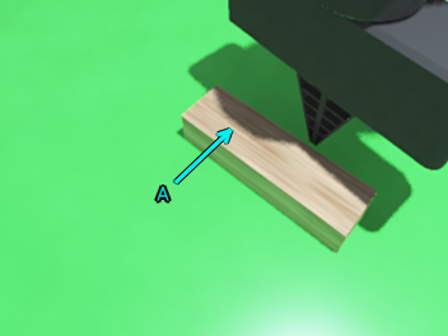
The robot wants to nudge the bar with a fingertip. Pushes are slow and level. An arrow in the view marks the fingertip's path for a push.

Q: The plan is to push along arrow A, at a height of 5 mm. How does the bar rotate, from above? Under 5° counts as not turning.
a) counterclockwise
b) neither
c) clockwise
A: c
